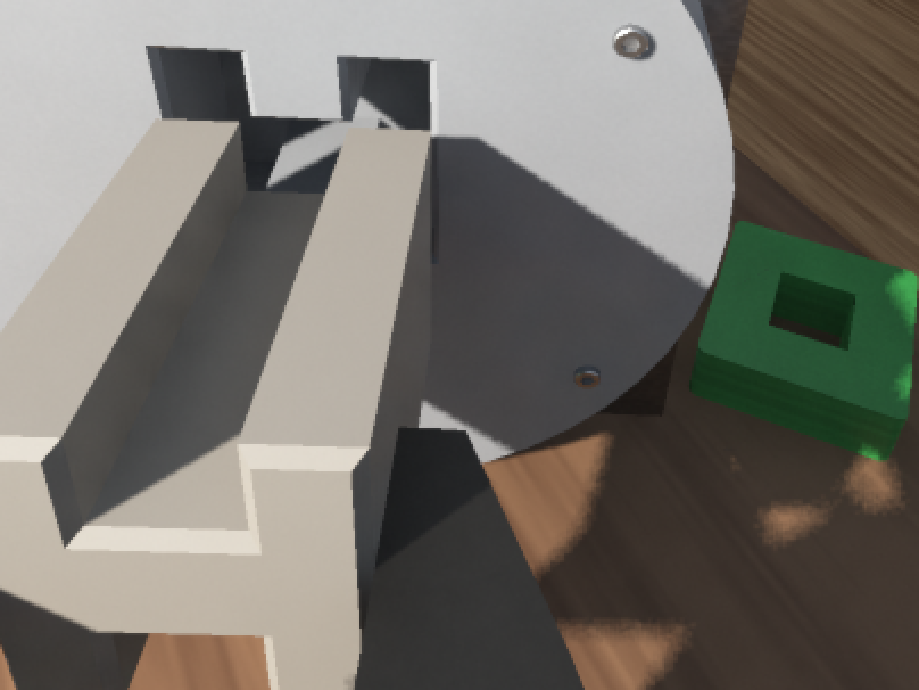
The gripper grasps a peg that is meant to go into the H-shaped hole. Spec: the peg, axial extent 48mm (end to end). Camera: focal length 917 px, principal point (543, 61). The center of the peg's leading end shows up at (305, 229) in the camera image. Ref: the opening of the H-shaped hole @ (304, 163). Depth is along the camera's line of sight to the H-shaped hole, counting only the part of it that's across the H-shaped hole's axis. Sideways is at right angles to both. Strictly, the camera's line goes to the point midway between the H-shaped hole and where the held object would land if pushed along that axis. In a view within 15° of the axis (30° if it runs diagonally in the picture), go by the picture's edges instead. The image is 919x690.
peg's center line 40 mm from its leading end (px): (205, 502)
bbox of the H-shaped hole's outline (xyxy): [160, 54, 432, 257]
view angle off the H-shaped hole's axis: 43°
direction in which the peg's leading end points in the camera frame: [-0.01, -0.45, 0.89]
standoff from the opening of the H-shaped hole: 6 mm
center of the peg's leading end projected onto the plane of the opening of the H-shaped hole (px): (315, 196)
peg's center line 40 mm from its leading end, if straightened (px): (206, 536)
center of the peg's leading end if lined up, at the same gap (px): (293, 196)
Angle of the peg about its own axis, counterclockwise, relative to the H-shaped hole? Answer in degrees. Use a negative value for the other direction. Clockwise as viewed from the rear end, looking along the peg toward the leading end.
0
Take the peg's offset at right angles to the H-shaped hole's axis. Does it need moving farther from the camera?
No.
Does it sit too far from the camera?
Yes.
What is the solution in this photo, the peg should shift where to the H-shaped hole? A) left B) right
A
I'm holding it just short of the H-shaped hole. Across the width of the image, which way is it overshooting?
To the right.
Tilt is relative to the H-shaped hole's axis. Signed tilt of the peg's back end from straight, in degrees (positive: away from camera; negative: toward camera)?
-7°
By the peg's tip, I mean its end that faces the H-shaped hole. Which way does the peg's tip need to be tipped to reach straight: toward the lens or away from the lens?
Toward the lens, by 7°.
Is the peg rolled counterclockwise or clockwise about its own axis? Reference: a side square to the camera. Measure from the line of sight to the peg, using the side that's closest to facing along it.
counterclockwise
